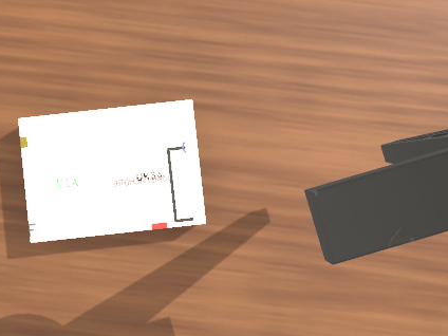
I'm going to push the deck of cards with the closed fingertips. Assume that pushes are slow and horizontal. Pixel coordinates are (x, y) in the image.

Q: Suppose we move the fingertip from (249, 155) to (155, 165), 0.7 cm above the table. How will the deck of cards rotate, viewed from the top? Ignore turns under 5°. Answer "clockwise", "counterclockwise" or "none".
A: none
